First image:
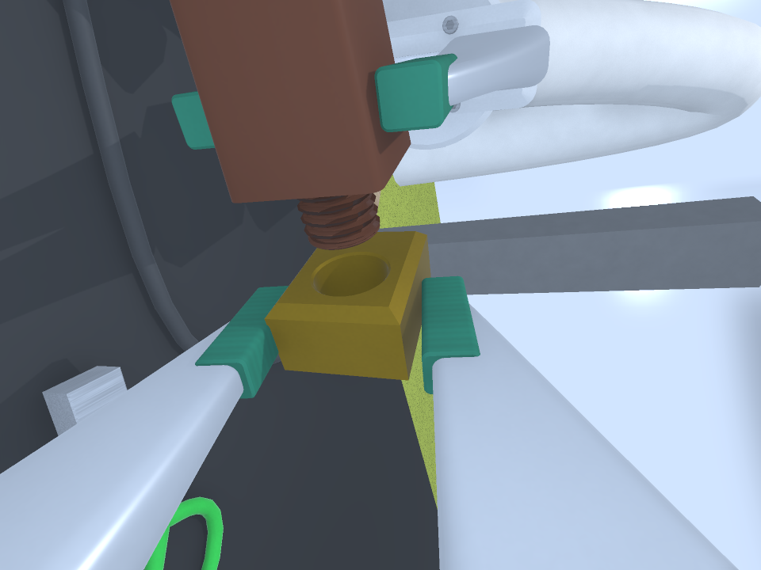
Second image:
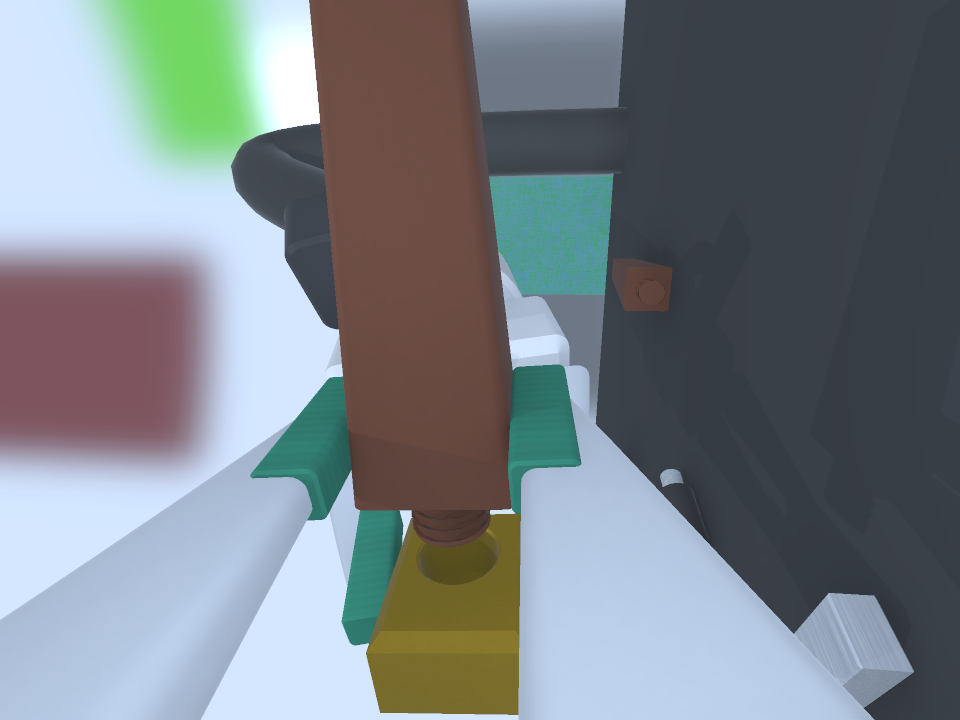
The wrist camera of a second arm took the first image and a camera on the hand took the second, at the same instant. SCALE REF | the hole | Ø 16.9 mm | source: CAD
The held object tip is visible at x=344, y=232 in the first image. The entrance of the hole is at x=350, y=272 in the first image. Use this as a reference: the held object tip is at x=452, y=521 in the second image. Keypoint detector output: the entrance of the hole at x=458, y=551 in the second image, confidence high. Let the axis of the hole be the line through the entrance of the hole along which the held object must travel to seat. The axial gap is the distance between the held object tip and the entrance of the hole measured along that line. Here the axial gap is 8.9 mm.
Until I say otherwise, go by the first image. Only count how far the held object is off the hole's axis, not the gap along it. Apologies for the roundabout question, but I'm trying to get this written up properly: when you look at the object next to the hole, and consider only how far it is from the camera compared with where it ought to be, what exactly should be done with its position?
Move it closer to the camera
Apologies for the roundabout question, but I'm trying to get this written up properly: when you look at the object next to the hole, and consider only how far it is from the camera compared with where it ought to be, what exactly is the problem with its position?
It's too far from the camera
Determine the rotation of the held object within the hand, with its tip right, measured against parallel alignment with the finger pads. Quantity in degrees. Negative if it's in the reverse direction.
1
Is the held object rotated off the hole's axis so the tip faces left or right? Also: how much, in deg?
1 degree right
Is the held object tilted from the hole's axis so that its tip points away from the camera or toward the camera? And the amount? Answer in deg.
0 degrees
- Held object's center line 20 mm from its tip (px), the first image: x=320, y=136
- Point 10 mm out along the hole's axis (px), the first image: x=341, y=231
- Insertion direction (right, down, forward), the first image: [0.14, 0.83, 0.55]
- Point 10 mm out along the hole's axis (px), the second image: x=453, y=512
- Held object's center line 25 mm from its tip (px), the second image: x=440, y=410
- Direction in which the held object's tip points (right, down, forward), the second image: [0.07, 0.94, 0.34]
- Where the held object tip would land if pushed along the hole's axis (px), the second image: x=457, y=557
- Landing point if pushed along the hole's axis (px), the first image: x=352, y=268
